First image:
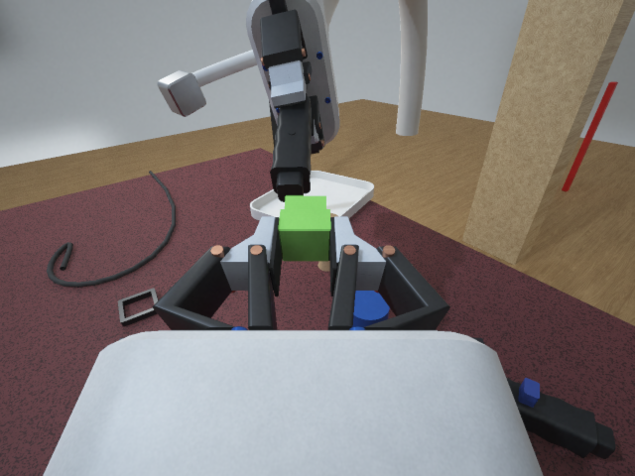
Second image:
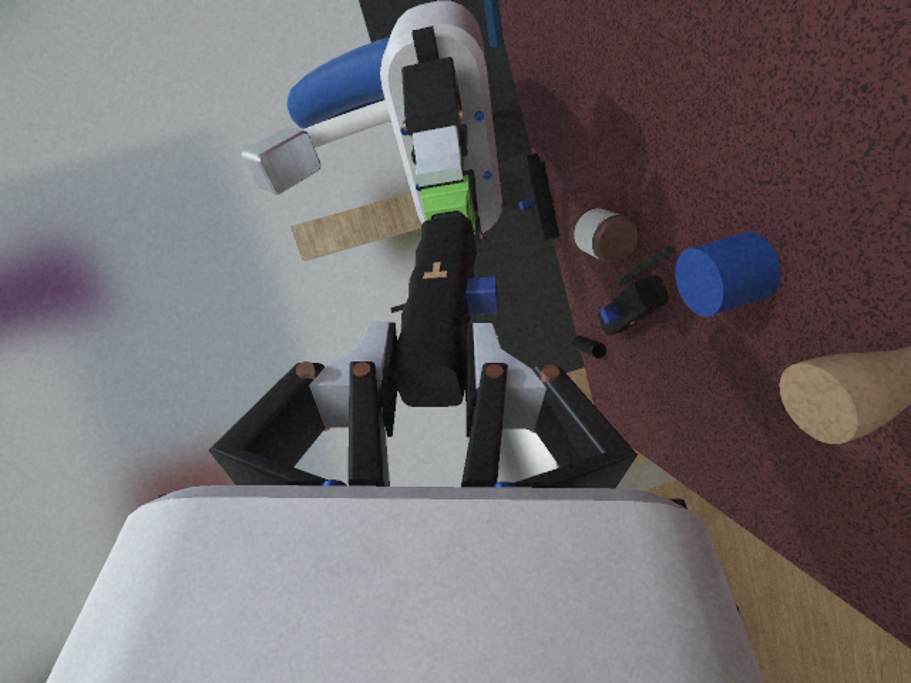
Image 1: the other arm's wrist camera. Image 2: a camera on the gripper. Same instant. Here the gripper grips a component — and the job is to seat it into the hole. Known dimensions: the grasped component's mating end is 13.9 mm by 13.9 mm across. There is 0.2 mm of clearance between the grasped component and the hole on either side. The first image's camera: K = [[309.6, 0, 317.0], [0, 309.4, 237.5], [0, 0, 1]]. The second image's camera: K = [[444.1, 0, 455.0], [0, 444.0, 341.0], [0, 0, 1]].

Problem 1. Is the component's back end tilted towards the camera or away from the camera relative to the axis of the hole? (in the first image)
towards
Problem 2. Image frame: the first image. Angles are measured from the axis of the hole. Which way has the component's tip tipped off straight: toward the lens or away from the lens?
Away from the lens, by 4.5°.
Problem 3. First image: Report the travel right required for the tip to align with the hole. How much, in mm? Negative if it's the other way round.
+9.0
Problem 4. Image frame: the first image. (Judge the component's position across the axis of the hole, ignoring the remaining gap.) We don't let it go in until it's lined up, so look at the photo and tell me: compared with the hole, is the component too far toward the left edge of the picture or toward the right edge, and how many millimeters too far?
Toward the left edge, 9.0 mm
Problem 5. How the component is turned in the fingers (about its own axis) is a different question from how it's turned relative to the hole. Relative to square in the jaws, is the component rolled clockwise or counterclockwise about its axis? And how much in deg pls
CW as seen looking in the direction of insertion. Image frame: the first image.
counterclockwise, 10.0°
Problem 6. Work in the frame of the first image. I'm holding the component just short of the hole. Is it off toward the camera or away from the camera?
It's off away from the camera.
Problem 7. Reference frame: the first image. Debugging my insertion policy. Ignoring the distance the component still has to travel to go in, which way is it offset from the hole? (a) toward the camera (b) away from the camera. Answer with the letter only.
b
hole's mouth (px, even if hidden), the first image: (306, 209)
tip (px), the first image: (290, 193)
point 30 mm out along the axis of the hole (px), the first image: (307, 172)
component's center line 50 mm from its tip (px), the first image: (294, 136)
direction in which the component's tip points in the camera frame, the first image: [0.00, 0.81, -0.59]
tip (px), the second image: (451, 227)
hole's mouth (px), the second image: (448, 226)
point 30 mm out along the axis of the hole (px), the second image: (448, 267)
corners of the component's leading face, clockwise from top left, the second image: (432, 215), (464, 212), (469, 239), (438, 242)
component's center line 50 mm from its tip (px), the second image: (439, 311)
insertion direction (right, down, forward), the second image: [0.00, -0.74, 0.67]
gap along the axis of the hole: 15.8 mm
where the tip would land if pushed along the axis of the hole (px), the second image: (451, 207)
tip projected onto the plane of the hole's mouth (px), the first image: (288, 214)
